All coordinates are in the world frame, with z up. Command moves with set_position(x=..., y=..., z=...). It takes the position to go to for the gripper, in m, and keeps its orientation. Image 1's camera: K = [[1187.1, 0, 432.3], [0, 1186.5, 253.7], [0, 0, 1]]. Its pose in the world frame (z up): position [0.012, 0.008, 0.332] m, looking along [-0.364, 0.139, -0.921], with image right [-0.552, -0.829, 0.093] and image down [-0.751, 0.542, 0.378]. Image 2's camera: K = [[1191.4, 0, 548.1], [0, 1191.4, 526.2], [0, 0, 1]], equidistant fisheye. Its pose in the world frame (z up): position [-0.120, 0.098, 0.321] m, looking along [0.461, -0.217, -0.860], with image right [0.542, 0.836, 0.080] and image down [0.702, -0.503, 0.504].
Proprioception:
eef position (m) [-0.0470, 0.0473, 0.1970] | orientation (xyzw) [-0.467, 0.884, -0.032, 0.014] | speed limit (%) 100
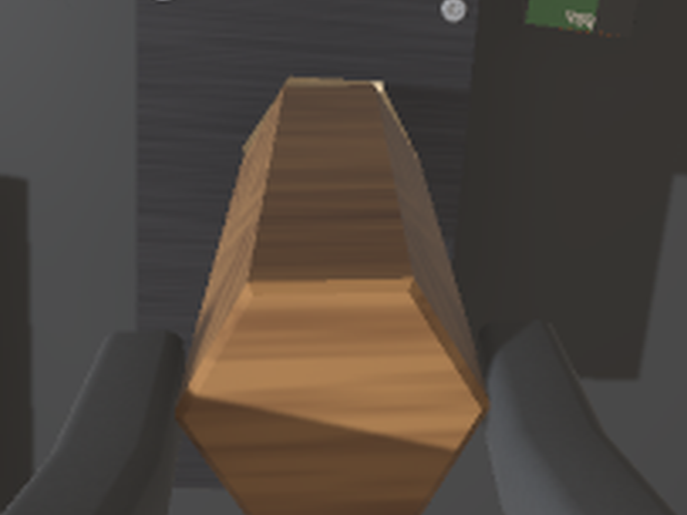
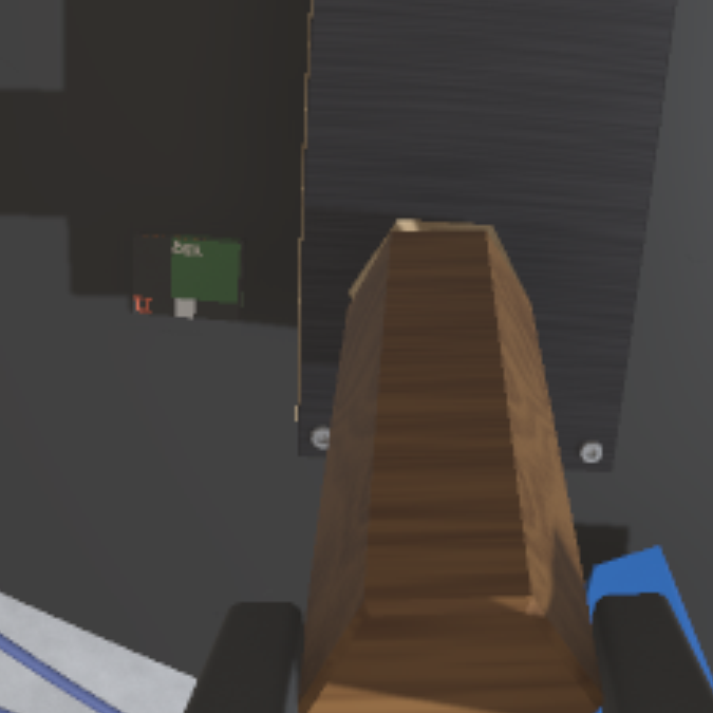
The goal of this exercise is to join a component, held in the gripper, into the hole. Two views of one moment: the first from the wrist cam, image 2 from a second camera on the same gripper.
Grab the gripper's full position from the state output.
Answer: [-0.0470, 0.0473, 0.1970]
